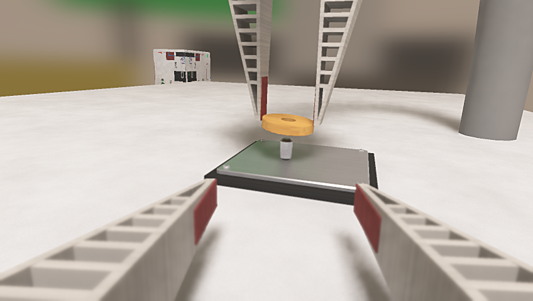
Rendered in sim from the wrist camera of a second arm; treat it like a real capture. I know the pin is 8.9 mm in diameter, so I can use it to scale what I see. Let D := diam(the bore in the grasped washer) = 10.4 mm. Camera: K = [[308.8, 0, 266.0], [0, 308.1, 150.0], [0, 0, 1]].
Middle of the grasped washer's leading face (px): (287, 128)
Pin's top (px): (286, 138)
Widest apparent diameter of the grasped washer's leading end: 52 px
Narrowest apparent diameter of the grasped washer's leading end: 13 px
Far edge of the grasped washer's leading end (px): (287, 122)
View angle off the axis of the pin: 77 degrees
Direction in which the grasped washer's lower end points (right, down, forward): [-0.10, 0.94, 0.33]
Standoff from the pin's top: 7.1 mm
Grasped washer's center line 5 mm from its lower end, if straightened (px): (287, 121)
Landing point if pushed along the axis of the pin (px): (286, 138)

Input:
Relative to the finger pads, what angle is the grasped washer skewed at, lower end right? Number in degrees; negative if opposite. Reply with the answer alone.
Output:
-5

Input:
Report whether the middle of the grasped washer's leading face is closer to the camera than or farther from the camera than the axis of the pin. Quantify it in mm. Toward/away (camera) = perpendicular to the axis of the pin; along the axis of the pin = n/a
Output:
Hard to tell from this view: probably between 3.0 mm closer and 11.0 mm farther. I'd look again from closer, or from another side.

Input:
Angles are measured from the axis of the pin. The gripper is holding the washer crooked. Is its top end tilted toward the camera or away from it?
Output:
toward

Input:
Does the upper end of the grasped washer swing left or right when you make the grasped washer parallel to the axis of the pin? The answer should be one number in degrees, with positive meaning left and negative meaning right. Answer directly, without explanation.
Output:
4

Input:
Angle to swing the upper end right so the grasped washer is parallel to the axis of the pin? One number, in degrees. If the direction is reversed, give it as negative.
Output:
-4
